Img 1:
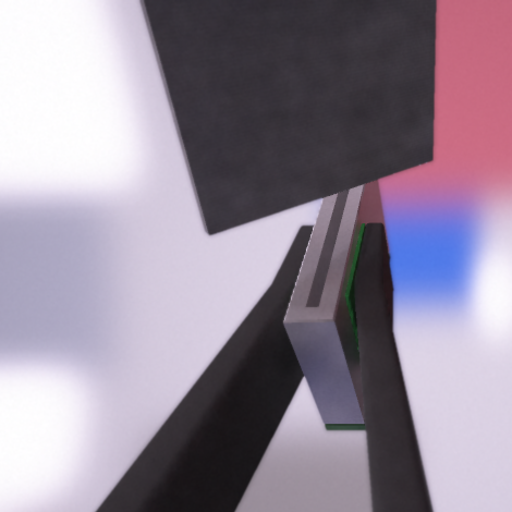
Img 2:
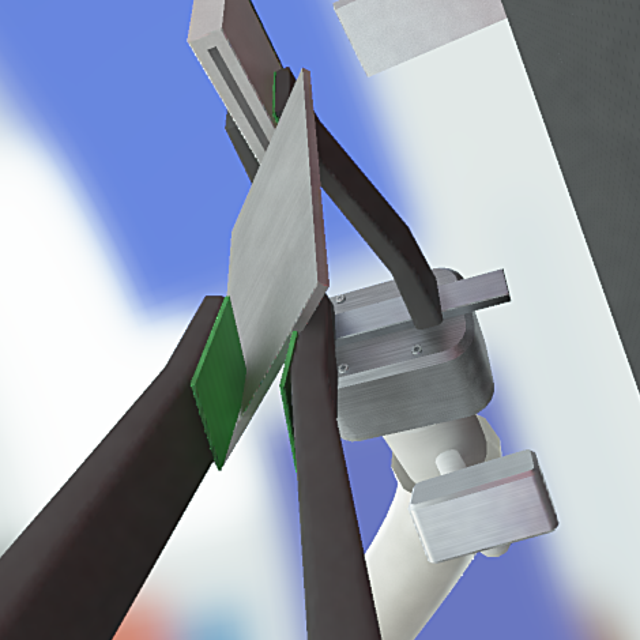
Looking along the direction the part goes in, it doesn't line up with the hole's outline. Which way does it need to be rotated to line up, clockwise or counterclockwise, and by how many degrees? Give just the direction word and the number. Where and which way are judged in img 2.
counterclockwise 47.0

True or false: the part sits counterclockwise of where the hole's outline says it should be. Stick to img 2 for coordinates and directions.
False.

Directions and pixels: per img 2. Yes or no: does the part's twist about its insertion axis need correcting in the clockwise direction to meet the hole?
No

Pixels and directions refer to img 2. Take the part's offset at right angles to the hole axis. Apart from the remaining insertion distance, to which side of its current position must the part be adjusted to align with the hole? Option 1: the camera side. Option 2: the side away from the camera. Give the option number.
1

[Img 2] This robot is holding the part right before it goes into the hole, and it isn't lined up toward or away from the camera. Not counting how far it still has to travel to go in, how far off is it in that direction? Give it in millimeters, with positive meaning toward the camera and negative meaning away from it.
-1.4 mm

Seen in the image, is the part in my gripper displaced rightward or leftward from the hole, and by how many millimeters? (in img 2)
Rightward, 2.4 mm

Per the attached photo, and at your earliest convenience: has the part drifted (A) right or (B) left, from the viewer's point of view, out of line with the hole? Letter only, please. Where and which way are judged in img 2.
A

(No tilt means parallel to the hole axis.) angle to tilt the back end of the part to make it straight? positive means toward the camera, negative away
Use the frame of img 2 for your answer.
-9.0°

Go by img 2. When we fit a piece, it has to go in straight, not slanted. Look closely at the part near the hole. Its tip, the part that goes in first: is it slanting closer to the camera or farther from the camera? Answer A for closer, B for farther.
B

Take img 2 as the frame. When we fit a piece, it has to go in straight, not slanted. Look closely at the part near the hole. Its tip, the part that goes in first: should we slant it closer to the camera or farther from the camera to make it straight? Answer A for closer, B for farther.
A

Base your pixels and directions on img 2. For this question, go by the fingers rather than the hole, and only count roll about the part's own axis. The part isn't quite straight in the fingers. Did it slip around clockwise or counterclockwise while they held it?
It slipped around clockwise, 30.6 degrees.

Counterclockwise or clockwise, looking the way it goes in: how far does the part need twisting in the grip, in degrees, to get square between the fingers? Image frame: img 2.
counterclockwise, 30.6 degrees
